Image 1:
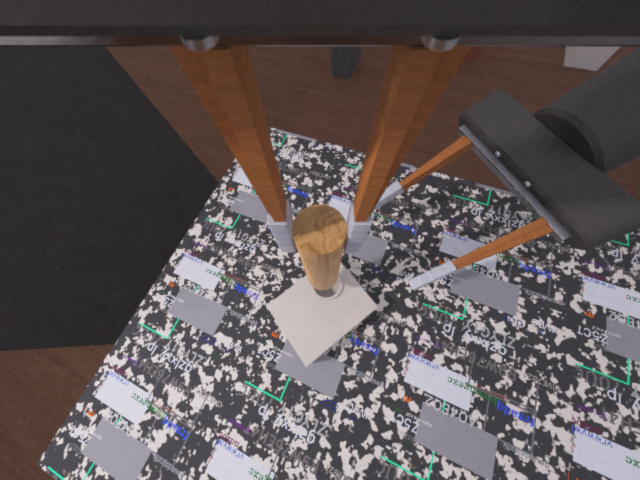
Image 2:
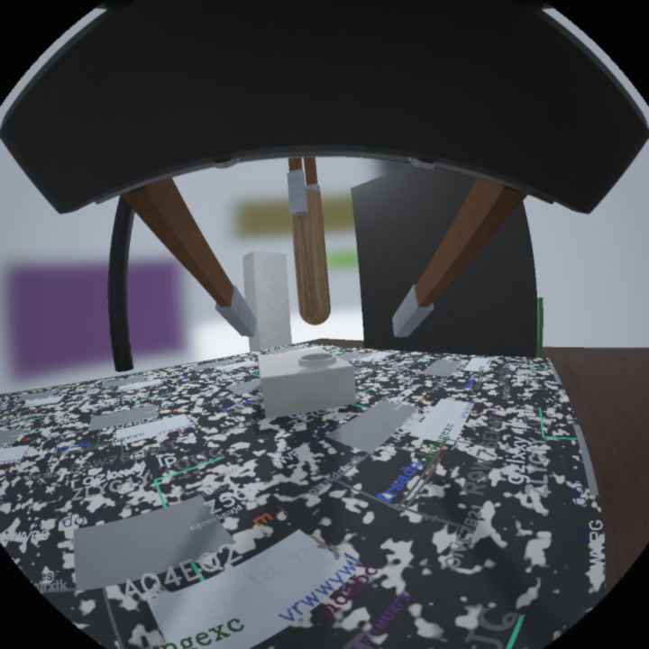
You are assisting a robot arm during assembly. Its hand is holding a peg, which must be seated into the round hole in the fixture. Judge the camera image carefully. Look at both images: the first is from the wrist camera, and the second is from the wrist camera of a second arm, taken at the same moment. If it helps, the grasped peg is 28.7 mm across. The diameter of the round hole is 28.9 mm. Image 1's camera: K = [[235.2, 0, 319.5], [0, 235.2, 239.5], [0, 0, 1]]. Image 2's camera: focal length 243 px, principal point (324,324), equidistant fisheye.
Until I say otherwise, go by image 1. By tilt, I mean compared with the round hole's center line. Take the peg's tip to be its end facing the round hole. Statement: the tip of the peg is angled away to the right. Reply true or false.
false

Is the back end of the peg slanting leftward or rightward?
It slants rightward.

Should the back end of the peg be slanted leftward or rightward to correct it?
It should be slanted leftward.

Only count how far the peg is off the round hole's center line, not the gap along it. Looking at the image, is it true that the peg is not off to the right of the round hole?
Yes

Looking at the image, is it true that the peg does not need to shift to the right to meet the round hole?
No
